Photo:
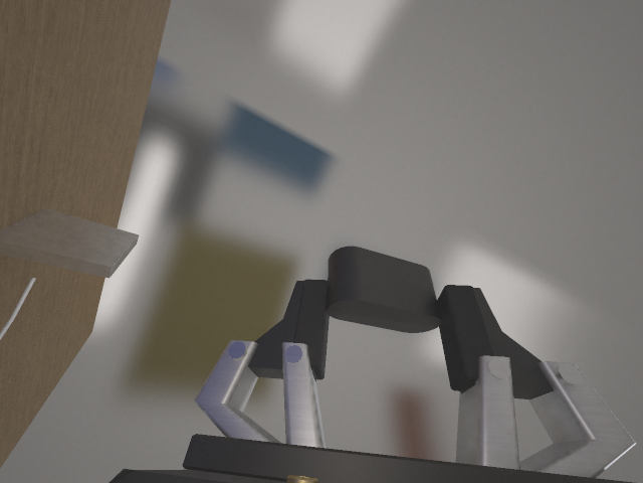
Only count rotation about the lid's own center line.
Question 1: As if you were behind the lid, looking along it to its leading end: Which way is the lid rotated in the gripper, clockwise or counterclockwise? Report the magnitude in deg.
Clockwise, 26°

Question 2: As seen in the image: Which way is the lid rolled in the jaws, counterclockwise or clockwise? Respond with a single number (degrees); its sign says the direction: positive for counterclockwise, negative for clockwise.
-26

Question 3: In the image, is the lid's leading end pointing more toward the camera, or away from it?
Away

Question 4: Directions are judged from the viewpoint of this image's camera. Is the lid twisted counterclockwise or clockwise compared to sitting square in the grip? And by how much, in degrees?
Clockwise, 26°

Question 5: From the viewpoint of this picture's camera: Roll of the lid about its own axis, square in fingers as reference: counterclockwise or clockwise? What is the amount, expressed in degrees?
Clockwise, 26°
